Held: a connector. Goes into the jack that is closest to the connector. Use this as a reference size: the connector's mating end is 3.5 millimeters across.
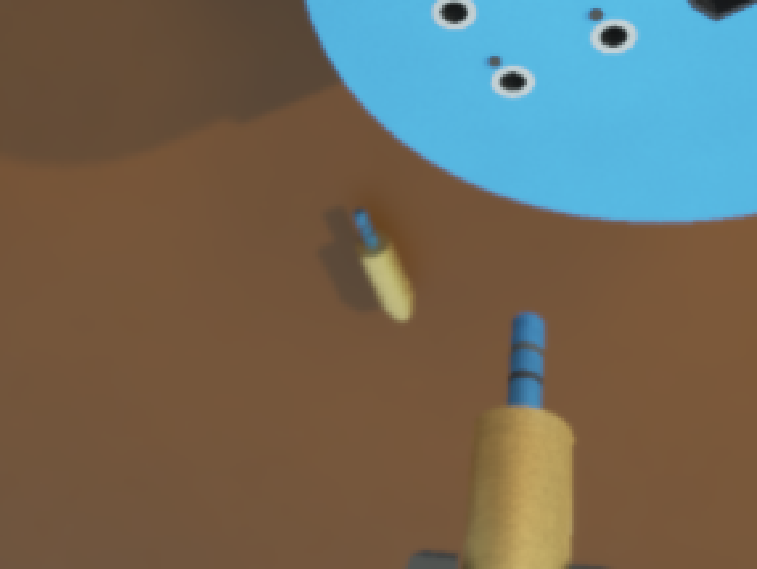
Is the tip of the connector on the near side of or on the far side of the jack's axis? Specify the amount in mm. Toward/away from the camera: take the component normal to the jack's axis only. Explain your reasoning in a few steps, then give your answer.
Leading end at (528, 319), jack at (512, 81)
Gap along the axis ≈ 42.7 mm
Pushed straight in, it lands at (523, 66)
Its miss has a component of 15.2 px to the near side
Scale that way ≈ 5.24 px/mm
Offset = 15.2 / 5.24 = 2.9 mm
Final answer: 2.9 mm to the near side
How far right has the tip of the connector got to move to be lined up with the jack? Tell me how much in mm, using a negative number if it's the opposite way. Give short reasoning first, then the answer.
Leading end at (528, 319), jack at (512, 81)
Gap along the axis ≈ 42.7 mm
Pushed straight in, it lands at (523, 66)
Its miss has a component of 10.6 px right
Scale that way ≈ 7.17 px/mm
Offset = 10.6 / 7.17 = 1.5 mm
Final answer: -1.5
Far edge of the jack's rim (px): (513, 91)
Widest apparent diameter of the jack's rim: 28 px
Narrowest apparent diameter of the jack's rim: 20 px
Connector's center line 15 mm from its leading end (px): (522, 441)
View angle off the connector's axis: 54°
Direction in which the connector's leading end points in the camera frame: [0.18, -0.67, 0.72]
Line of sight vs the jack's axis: 42°
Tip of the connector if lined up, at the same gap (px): (515, 334)
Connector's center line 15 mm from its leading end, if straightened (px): (530, 441)
